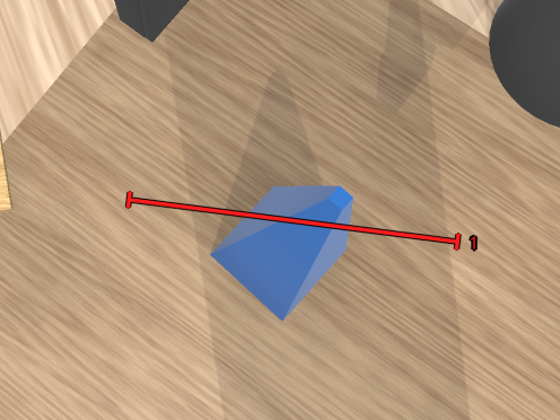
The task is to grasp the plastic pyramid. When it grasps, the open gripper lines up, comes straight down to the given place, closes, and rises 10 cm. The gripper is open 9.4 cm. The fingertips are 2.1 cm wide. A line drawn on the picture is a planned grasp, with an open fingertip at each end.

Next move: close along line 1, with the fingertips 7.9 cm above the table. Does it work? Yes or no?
Yes
